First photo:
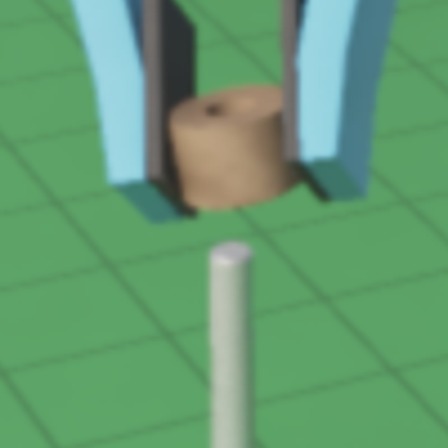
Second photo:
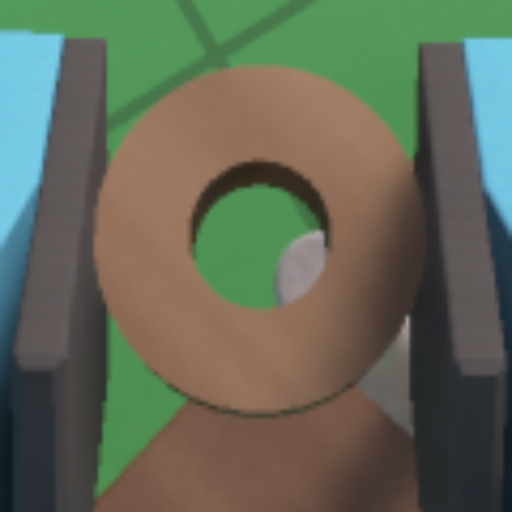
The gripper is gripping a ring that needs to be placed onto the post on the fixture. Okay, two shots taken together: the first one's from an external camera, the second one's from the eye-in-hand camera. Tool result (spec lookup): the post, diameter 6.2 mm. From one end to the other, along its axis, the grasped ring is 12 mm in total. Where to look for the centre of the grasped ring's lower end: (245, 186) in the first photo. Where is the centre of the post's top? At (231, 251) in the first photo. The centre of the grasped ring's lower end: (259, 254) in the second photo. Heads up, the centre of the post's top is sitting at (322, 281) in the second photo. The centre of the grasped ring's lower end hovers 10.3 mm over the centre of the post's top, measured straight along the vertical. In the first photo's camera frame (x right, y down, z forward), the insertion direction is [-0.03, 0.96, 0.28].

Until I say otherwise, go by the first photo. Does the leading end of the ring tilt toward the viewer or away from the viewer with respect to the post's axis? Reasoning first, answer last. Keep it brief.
If it were straight, the ring would be seen about 65° from end-on
It's seen about 71° from end-on
Its tail end leans 71 - 65 = 6° away from the viewer, so its leading end points toward the viewer
Answer: toward
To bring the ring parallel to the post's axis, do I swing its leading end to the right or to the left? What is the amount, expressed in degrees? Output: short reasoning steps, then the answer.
Leading end at (245, 186)
10 mm back along its center line: (233, 121)
If it were straight, that would be at (244, 123)
The difference has a component of 10.5 px to the left
At about 7.04 px/mm, that's 10.5 / 7.04 = 1.5 mm
Its tail end leans asin(1.5 / 10) = 9° that way, so its leading end points to the right
Answer: 9 degrees left
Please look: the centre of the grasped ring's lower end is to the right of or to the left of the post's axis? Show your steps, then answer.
Leading end at (245, 186), post at (231, 251)
Gap along the axis ≈ 10.3 mm
Pushed straight on, it lands at (246, 251)
Its miss has a component of 14.8 px to the right
Scale that way ≈ 6.97 px/mm
Offset = 14.8 / 6.97 = 2.1 mm
Answer: right
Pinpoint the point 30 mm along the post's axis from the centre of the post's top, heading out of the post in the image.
(227, 59)
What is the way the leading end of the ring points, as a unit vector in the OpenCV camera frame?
[0.14, 0.97, 0.20]
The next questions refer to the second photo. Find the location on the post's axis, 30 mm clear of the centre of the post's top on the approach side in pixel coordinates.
(238, 189)
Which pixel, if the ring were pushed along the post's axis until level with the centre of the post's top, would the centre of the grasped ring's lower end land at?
(287, 281)
